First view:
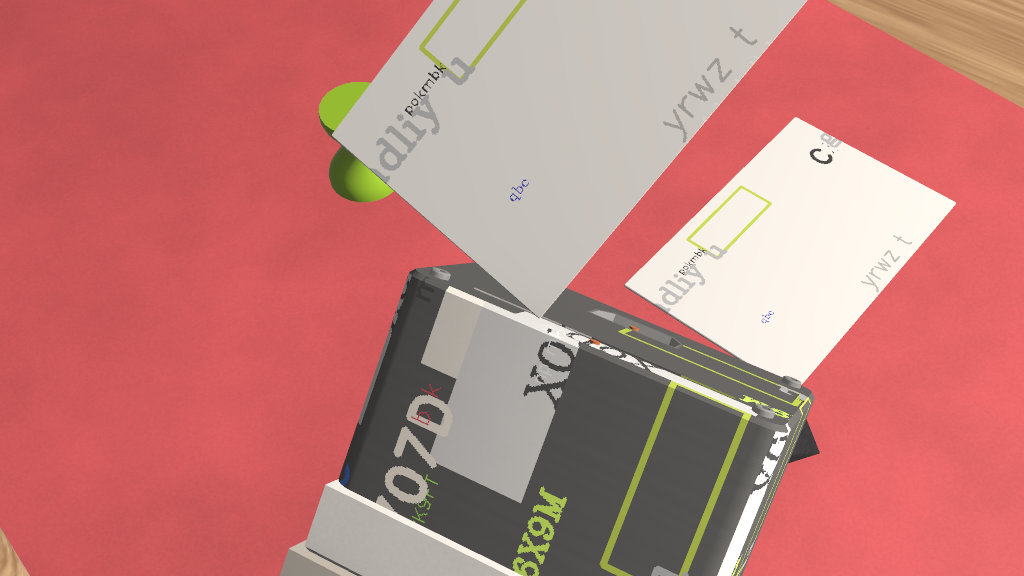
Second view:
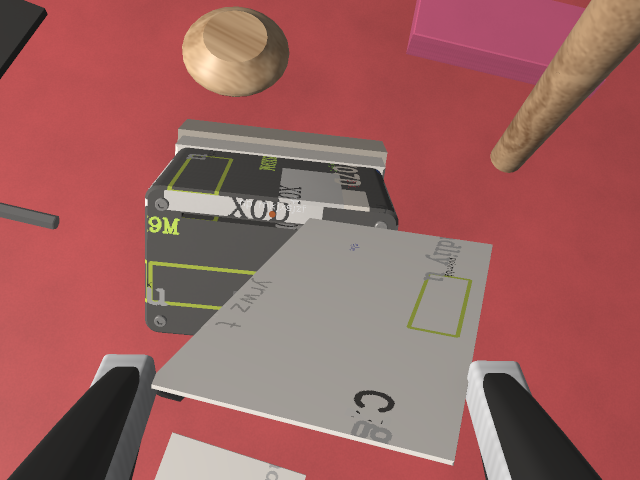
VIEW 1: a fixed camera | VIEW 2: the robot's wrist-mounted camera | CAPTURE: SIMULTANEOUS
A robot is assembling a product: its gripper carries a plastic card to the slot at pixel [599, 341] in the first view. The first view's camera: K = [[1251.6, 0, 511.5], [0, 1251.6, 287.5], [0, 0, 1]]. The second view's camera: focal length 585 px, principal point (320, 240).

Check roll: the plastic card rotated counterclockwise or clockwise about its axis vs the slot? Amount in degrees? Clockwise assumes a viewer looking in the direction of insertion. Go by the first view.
6 degrees counterclockwise
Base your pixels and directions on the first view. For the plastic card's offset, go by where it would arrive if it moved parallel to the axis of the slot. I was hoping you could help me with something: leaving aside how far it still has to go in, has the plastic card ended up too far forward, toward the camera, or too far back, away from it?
back
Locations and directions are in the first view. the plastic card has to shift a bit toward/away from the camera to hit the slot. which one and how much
toward, 5.5 mm
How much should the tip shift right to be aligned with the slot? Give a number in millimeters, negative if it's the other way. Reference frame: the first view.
37.0
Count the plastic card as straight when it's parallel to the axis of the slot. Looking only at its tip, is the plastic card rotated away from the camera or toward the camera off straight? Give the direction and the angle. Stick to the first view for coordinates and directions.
Away from the camera, 4°
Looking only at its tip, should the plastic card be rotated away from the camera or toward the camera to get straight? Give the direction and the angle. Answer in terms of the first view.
Toward the camera, 4°
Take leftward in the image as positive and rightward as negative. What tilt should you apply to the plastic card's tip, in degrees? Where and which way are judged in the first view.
-19°
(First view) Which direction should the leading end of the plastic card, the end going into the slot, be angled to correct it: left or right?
right
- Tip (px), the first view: (434, 226)
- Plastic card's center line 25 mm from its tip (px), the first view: (515, 124)
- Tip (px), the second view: (397, 231)
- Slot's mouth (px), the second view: (271, 224)
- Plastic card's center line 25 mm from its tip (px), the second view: (376, 267)
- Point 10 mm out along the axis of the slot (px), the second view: (269, 237)
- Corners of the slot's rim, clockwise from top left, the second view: (184, 213), (357, 231), (356, 235), (184, 217)
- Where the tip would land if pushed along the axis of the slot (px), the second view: (393, 220)
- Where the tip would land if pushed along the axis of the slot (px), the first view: (418, 270)
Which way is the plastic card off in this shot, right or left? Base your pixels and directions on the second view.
It's off to the right.
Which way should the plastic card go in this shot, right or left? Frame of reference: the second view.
It should go left.
